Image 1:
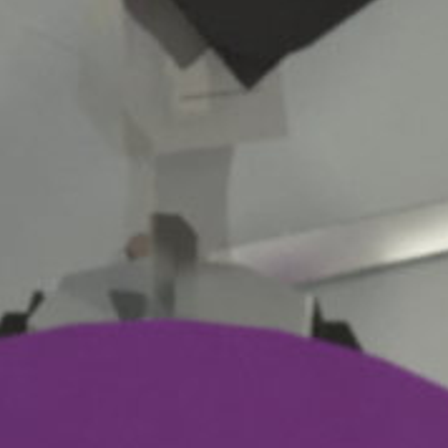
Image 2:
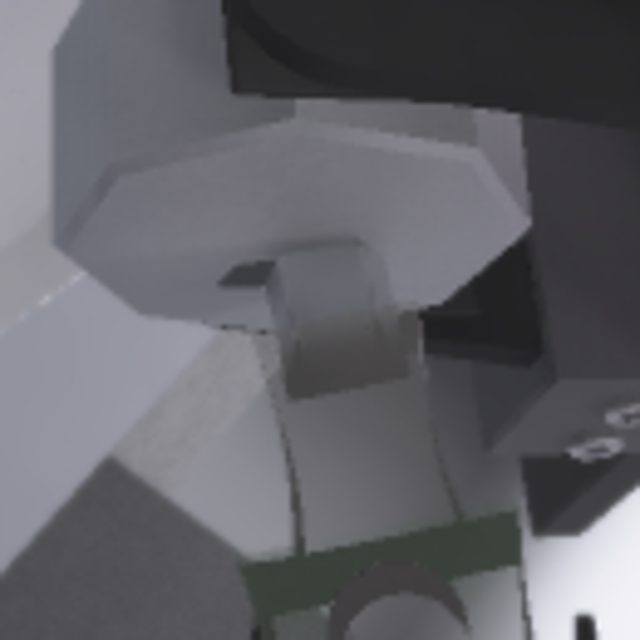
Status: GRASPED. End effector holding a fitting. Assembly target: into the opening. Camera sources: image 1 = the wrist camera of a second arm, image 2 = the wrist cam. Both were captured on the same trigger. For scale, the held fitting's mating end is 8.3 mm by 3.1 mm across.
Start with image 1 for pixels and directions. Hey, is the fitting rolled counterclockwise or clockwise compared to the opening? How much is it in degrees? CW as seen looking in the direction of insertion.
7 degrees counterclockwise
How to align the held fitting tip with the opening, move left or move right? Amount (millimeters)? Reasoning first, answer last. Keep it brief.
Leading end at (175, 304), opening at (131, 304)
Gap along the axis ≈ 0.7 mm
Pushed straight in, it lands at (175, 310)
Its miss has a component of 43.2 px right
Scale that way ≈ 9.05 px/mm
Offset = 43.2 / 9.05 = 4.8 mm
Final answer: 4.8 mm left
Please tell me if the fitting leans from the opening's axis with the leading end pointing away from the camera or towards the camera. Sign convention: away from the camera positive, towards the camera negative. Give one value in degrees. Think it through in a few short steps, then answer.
If it were straight, the fitting would be seen about 68° from end-on
It's seen about 60° from end-on
Its tail end leans 68 - 60 = 8° towards the camera, so its leading end points away from the camera
Final answer: 8
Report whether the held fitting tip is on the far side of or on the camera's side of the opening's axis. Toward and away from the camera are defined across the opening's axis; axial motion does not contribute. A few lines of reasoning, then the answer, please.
Image 1: leading end at (175, 304), opening at (131, 304)
Image 2: leading end at (321, 254), opening at (283, 273)
Let g be the gap along the axis, d the offset away from image 1's camera, and s the offset to the right in image 1
s ≈ 4.8 mm
In image 1 it looks 0.0 mm out along the axis: 0.92 g + 0.38 d - 0.01 s = 0.0
In image 2 it looks 2.6 mm across the axis (right is positive): -0.97 d + 0.22 s = 2.6
Solving: g = 0.7 mm, d = -1.6 mm
Final answer: Camera's side
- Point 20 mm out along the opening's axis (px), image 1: (130, 129)
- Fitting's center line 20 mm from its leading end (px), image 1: (176, 134)
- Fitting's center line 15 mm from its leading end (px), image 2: (364, 462)
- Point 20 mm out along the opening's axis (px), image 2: (297, 549)
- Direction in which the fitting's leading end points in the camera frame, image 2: [-0.18, -0.91, 0.37]
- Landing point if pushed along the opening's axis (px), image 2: (320, 245)
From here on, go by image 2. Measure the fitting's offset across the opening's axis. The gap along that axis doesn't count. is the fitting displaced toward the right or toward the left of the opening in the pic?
toward the right
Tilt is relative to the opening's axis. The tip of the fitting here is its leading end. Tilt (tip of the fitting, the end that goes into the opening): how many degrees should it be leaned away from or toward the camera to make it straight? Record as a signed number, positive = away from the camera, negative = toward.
2°
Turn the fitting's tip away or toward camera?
away
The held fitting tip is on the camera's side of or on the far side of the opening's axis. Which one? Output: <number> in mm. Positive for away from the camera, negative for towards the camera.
-4.3
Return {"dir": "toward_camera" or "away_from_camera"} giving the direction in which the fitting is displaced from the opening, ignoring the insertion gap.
{"dir": "toward_camera"}
